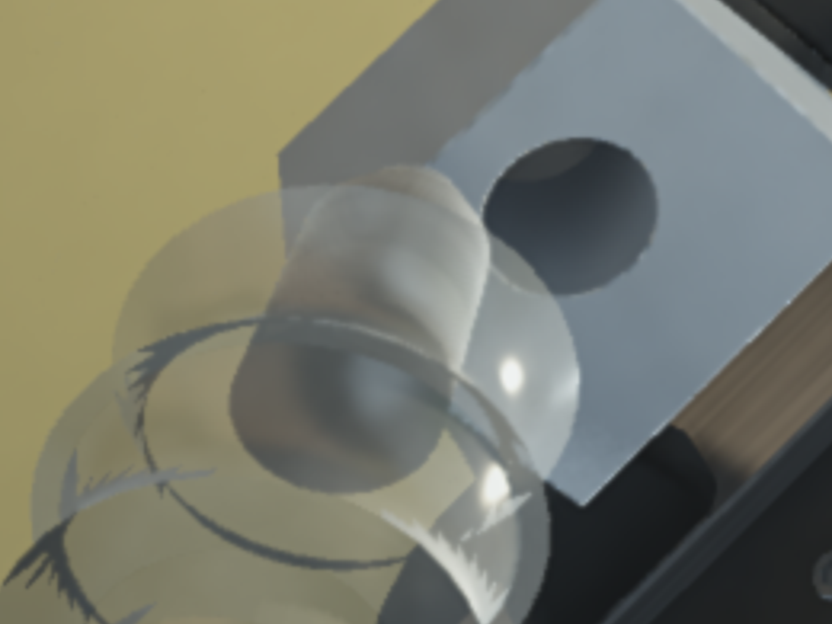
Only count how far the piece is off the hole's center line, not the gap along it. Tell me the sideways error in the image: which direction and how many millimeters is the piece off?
Left, 11.1 mm

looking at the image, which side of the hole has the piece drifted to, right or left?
left

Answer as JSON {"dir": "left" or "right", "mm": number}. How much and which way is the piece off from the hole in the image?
{"dir": "left", "mm": 11.1}

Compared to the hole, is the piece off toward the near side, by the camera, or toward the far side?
Toward the near side, 7.3 mm.

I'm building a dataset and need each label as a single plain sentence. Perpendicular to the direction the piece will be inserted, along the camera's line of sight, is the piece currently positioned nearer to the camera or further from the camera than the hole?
It is positioned nearer to the camera.

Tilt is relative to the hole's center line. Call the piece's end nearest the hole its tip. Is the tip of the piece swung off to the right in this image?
Yes.

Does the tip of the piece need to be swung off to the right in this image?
No.
